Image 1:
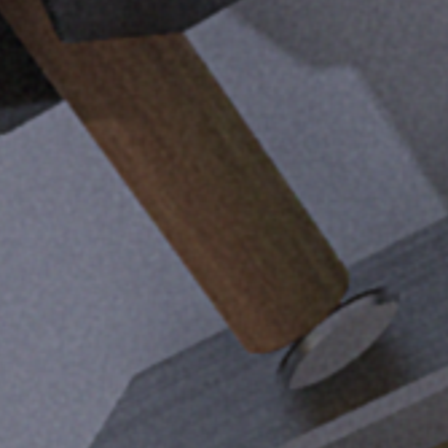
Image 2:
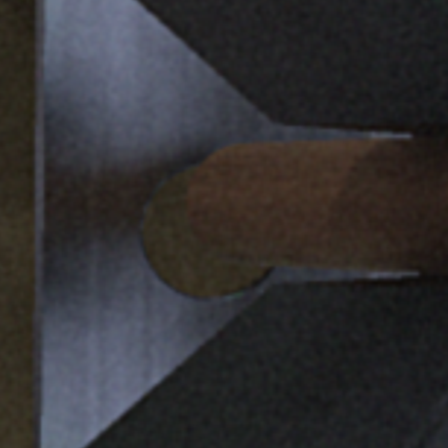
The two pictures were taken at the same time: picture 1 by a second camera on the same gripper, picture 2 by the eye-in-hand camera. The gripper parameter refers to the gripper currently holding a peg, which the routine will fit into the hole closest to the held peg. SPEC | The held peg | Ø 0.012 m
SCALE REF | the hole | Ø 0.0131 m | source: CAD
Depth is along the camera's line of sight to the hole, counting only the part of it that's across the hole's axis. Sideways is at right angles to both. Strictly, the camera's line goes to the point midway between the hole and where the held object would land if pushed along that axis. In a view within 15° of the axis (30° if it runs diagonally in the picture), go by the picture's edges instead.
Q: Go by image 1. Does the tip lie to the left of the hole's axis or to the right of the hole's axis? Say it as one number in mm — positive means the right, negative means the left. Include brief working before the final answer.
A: Tip at (300, 314), hole at (337, 335)
Gap along the axis ≈ 3.0 mm
Pushed straight in, it lands at (318, 338)
Its miss has a component of 17.9 px to the left
Scale that way ≈ 10.89 px/mm
Offset = 17.9 / 10.89 = 1.6 mm
So: -1.6
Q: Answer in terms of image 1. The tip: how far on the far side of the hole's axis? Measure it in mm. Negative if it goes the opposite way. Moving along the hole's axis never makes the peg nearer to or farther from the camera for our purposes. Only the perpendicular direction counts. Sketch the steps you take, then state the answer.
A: Image 1: tip at (300, 314), hole at (337, 335)
Image 2: tip at (247, 203), hole at (216, 231)
Let g be the gap along the axis, d the offset away from image 1's camera, and s the offset to the right in image 1
s ≈ -1.6 mm
In image 1 it looks 3.8 mm out along the axis: 0.93 g + 0.36 d = 3.8
In image 2 it looks 2.5 mm out along the axis: 0.44 g + 0.76 d + 0.48 s = 2.5
Solving: g = 3.1 mm, d = 2.5 mm
So: +2.5
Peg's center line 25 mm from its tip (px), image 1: (151, 103)
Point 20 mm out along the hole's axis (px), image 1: (219, 167)
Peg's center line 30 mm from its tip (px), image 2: (425, 205)
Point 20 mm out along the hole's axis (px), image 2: (326, 234)
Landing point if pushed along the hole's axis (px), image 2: (231, 203)
